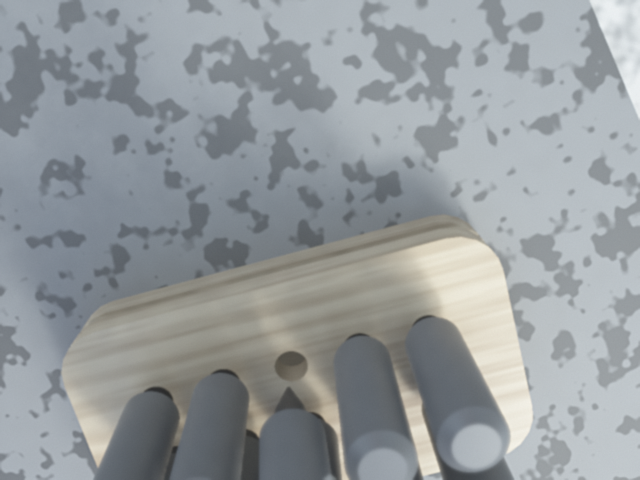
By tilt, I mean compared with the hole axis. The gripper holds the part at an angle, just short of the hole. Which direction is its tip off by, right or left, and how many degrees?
Left, 3 degrees

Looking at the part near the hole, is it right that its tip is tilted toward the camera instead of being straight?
Yes
